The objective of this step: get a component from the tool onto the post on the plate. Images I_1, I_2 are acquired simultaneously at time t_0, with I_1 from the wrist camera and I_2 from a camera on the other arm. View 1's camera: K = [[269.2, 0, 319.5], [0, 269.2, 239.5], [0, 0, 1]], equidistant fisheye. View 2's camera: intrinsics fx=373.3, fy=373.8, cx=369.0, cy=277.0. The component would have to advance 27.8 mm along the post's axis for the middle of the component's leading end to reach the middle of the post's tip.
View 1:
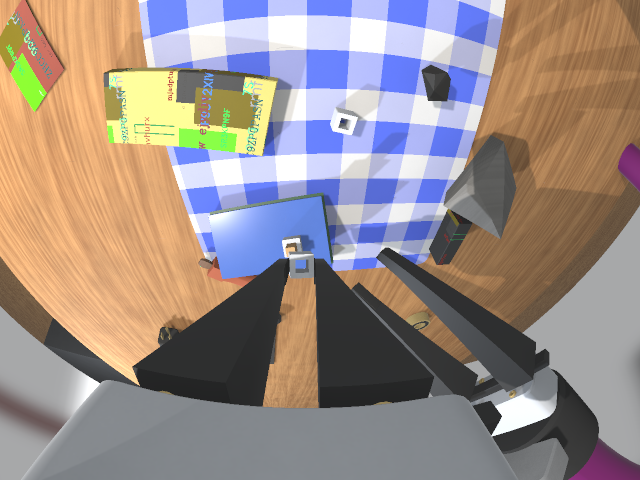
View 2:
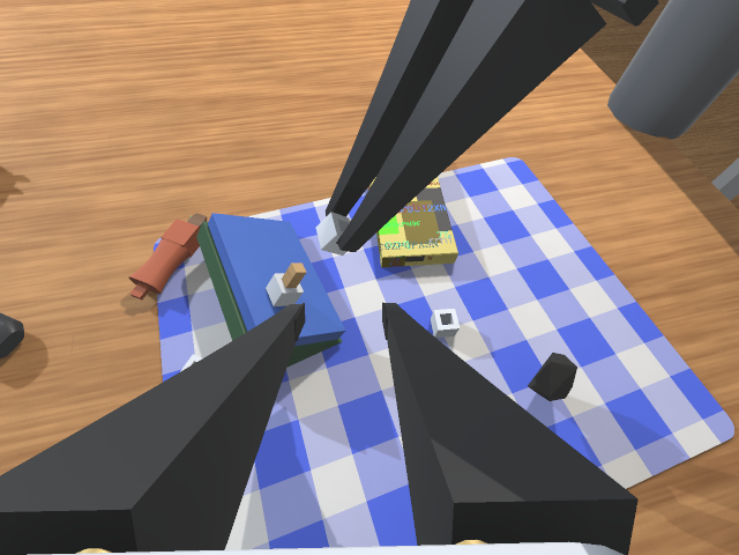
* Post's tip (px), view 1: [290, 252]
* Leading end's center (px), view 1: [299, 262]
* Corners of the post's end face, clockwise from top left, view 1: [285, 248], [294, 246], [296, 255], [286, 257]
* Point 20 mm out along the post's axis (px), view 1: [288, 259]
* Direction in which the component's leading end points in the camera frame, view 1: [-0.18, -0.10, 0.98]
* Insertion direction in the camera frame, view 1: [-0.02, -0.20, 0.98]
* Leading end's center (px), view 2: [329, 241]
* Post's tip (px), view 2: [299, 267]
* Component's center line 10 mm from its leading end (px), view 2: [342, 229]
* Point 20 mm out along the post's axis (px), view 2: [316, 241]
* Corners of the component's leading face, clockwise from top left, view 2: [315, 227], [337, 233], [343, 256], [320, 250]
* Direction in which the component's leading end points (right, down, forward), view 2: [-0.66, 0.50, 0.56]
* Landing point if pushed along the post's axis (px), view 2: [303, 278]
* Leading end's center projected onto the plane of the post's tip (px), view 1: [301, 251]
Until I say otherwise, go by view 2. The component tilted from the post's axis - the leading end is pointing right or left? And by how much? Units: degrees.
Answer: Left, 10°
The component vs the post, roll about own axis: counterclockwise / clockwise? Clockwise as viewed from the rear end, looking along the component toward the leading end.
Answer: Clockwise
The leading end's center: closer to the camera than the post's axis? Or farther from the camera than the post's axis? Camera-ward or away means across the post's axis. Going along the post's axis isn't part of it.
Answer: Closer
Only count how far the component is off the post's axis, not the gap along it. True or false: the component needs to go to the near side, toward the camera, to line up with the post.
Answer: False
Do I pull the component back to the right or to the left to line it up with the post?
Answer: left
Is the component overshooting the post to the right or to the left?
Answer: right
